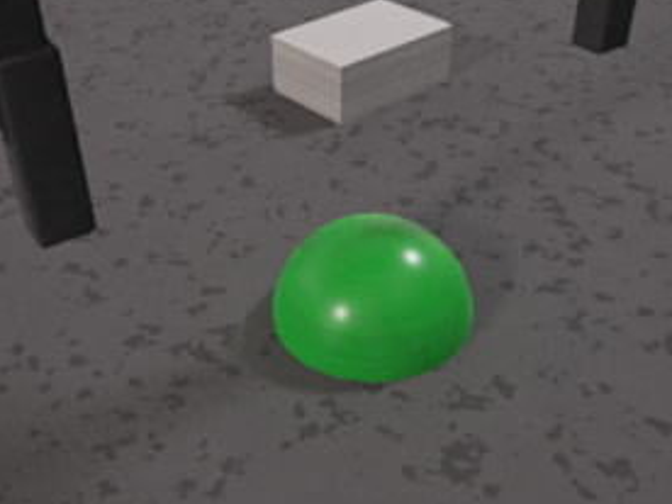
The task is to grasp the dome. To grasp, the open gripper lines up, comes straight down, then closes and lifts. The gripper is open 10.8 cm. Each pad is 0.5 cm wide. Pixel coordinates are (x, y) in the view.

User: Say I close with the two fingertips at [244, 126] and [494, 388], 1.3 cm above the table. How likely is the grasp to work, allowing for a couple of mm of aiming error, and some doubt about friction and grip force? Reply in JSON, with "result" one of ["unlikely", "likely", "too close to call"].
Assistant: {"result": "unlikely"}
